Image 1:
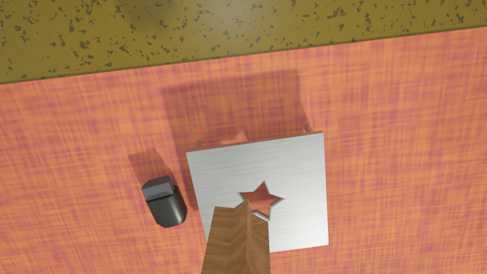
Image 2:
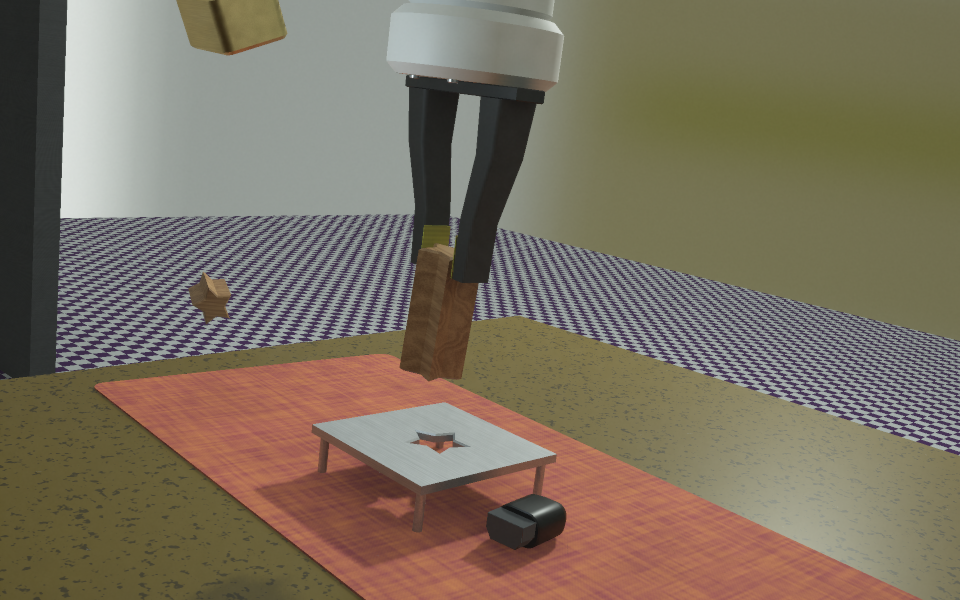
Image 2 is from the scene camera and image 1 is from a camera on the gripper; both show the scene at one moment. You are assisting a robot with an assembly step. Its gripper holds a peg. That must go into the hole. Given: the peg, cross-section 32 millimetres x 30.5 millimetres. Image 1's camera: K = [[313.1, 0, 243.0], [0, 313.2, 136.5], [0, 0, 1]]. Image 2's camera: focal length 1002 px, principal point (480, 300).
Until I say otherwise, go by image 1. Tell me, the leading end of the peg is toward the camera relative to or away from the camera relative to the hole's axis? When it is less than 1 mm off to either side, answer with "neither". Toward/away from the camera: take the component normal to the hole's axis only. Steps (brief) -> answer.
Image 1: tip at (239, 219), hole at (259, 202)
Image 2: tip at (430, 372), hole at (437, 440)
Let g be the gap along the axis, d the offset away from image 1's camera, and s the offset to the right in image 1
s ≈ -14.2 mm
In image 1 it looks 8.1 mm out along the axis: 0.57 g + 0.82 d + 0.04 s = 8.1
In image 2 it looks 34.3 mm out along the axis: 0.94 g + 0.22 d + 0.26 s = 34.3
Solving: g = 45.3 mm, d = -20.9 mm
Answer: Toward

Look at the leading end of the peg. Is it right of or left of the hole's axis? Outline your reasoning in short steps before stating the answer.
Tip at (239, 219), hole at (259, 202)
Gap along the axis ≈ 45.5 mm
Pushed straight in, it lands at (237, 179)
Its miss has a component of 19.5 px left
Scale that way ≈ 1.38 px/mm
Offset = 19.5 / 1.38 = 14.1 mm
Answer: Left

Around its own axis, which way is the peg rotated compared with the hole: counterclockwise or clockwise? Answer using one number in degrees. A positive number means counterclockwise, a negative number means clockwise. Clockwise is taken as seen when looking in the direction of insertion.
-8

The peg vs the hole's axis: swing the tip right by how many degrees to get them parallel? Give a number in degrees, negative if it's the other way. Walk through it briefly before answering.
Tip at (239, 219)
30 mm back along its center line: (235, 258)
If it were straight, that would be at (240, 258)
The difference has a component of 4.9 px left
At about 2.04 px/mm, that's 4.9 / 2.04 = 2.4 mm
Its back end leans asin(2.4 / 30) = 5° that way, so its tip points right
Answer: -5
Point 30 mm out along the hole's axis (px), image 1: (263, 229)
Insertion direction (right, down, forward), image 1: [-0.04, -0.39, 0.92]
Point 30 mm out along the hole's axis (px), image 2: (443, 388)
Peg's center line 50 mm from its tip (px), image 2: (446, 279)
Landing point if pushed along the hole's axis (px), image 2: (421, 455)

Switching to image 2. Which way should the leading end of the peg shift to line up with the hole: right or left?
Right

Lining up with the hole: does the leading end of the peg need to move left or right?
Right
